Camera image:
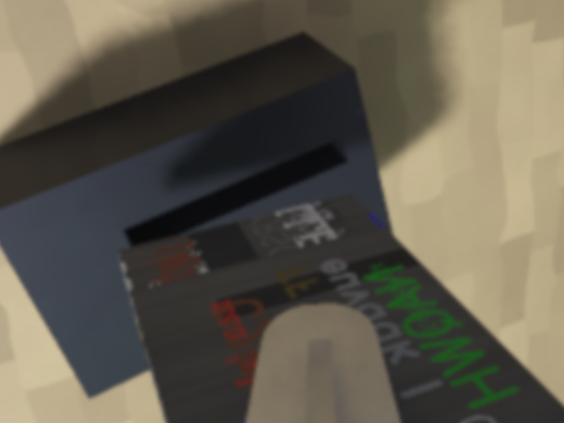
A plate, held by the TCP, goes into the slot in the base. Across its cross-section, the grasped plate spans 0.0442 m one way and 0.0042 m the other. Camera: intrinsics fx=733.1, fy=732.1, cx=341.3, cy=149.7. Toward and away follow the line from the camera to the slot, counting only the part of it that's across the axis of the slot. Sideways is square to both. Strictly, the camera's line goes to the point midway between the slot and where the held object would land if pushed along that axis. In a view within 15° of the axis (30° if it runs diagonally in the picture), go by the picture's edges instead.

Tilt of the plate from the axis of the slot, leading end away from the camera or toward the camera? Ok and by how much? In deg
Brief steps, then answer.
If it were straight, the plate would be seen about 34° from end-on
It's seen about 32° from end-on
Its tail end leans 34 - 32 = 2° toward the camera, so its leading end points away from the camera
Answer: away, 2°

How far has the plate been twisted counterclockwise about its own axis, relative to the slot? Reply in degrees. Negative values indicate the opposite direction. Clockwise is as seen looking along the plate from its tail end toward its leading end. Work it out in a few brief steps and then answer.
Across its leading end, its midline runs from (119, 260) to (352, 202)
Matched to the slot, that would run from (126, 281) to (349, 182)
So it's rolled about 12° clockwise
Answer: -12

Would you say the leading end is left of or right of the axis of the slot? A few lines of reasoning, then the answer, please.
Leading end at (242, 229), slot at (241, 194)
Gap along the axis ≈ 11.0 mm
Pushed straight in, it lands at (226, 202)
Its miss has a component of 17.3 px left
Scale that way ≈ 5.16 px/mm
Offset = 17.3 / 5.16 = 3.4 mm
Answer: left

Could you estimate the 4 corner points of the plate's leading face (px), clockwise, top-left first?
(117, 249), (351, 192), (352, 211), (121, 270)

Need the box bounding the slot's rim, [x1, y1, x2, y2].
[122, 137, 348, 254]

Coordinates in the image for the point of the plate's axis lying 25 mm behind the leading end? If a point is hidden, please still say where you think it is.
(287, 302)

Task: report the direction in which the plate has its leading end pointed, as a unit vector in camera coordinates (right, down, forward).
[-0.40, -0.36, 0.85]

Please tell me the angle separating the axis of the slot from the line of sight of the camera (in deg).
32°
